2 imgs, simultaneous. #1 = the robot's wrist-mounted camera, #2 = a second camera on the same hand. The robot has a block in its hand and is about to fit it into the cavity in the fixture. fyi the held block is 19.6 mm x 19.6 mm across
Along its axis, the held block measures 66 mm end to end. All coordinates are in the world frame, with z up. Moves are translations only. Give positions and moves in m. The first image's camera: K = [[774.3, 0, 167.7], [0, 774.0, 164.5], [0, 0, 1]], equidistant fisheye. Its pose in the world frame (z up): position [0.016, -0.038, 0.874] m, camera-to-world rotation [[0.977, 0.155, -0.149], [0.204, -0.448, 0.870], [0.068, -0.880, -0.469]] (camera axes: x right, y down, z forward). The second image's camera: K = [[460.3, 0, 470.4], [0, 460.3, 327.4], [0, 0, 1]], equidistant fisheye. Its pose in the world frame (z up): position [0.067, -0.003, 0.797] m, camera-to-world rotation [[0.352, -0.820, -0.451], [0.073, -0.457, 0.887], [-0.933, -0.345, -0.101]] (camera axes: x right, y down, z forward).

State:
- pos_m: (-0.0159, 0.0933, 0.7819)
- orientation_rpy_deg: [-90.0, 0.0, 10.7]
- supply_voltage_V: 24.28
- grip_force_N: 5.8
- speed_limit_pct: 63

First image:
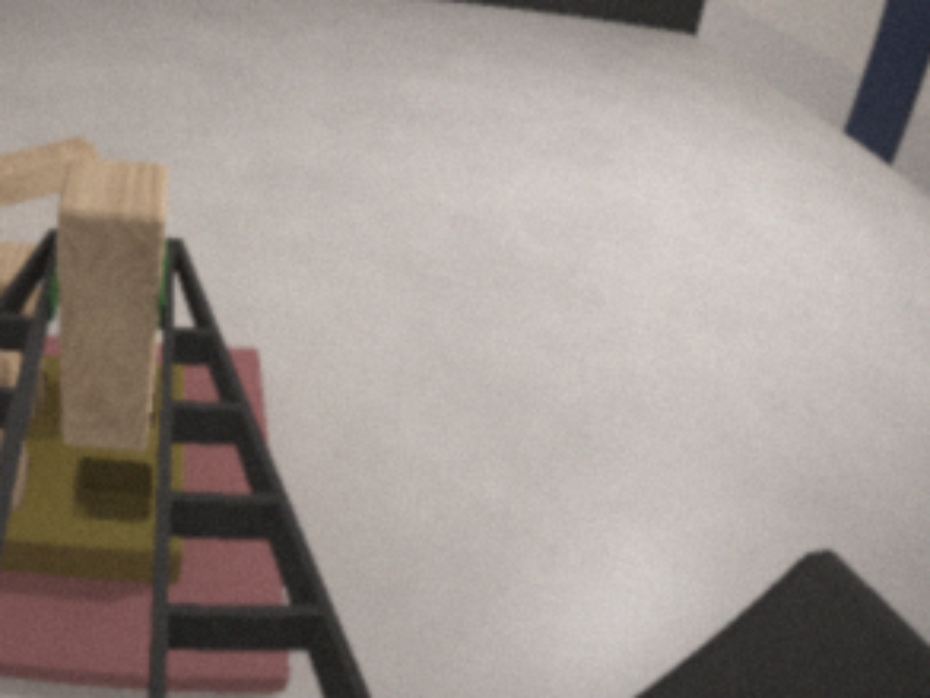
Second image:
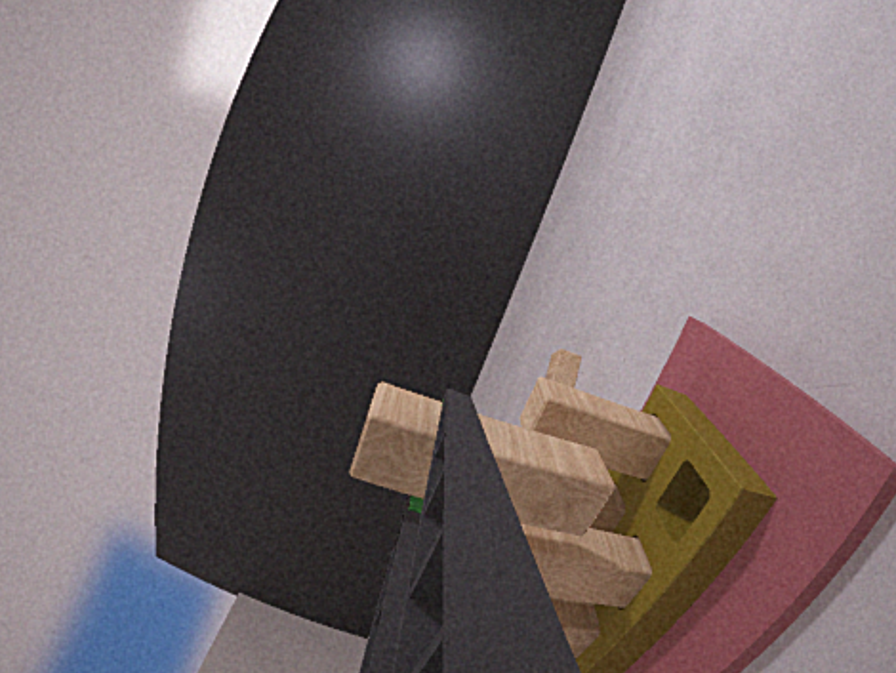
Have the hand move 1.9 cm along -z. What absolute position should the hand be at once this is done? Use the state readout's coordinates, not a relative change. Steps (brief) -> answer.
Now at (-0.0159, 0.0933, 0.7819)
Move by (0.0000, 0.0000, -0.0190)
x: -0.0159 + 0.0000 = -0.0159
y: 0.0933 + 0.0000 = 0.0933
z: 0.7819 - 0.0190 = 0.7629
Answer: (-0.0159, 0.0933, 0.7629)
